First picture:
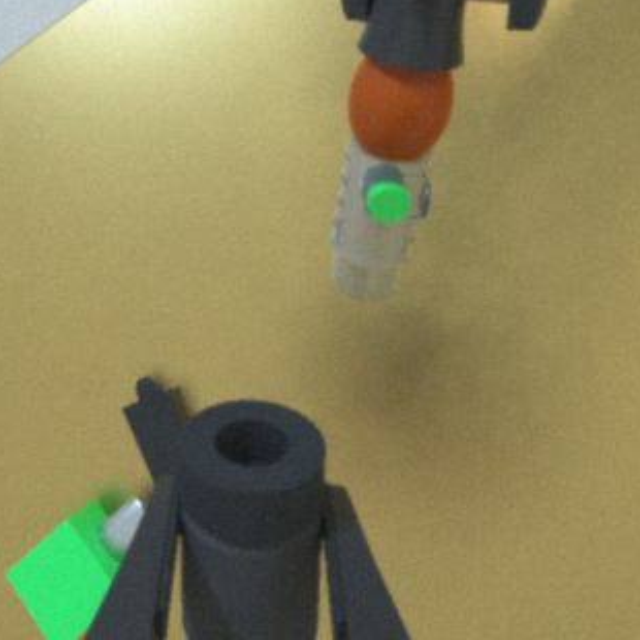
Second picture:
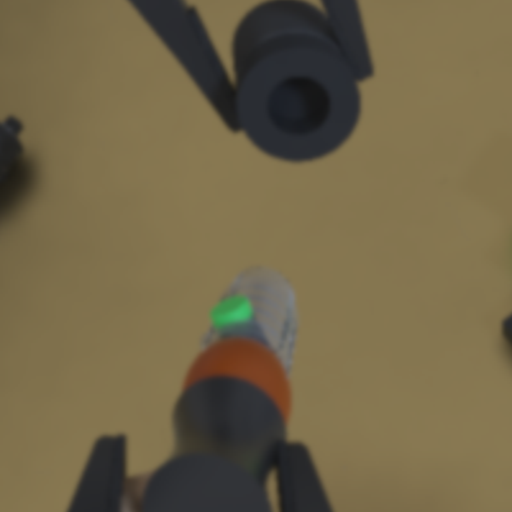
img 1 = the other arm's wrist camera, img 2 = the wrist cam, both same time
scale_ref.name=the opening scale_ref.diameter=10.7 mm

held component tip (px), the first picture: (362, 282)
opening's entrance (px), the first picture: (251, 442)
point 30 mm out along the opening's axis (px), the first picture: (254, 247)
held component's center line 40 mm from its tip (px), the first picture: (410, 50)
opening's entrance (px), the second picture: (298, 106)
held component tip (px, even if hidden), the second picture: (262, 295)
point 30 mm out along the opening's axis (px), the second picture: (318, 186)
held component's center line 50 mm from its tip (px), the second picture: (216, 477)
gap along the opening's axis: 14.8 mm
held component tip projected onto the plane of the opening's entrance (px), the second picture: (257, 249)
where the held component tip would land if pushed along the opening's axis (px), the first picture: (358, 362)
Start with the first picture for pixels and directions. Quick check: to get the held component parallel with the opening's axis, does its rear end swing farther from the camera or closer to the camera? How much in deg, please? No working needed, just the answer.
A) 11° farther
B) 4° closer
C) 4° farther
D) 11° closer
A
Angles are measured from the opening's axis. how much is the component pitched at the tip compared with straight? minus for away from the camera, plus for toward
-11°
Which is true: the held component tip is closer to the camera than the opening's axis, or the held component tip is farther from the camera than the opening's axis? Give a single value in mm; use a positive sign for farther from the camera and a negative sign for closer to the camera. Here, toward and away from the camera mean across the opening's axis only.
23.6
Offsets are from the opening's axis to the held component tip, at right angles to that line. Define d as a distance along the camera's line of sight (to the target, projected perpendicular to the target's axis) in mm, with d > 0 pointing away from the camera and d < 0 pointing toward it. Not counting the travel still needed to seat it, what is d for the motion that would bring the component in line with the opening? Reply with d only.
-23.6
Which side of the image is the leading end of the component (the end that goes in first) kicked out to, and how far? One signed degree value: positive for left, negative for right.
6°
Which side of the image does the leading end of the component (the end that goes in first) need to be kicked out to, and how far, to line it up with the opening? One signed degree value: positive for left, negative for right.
-6°
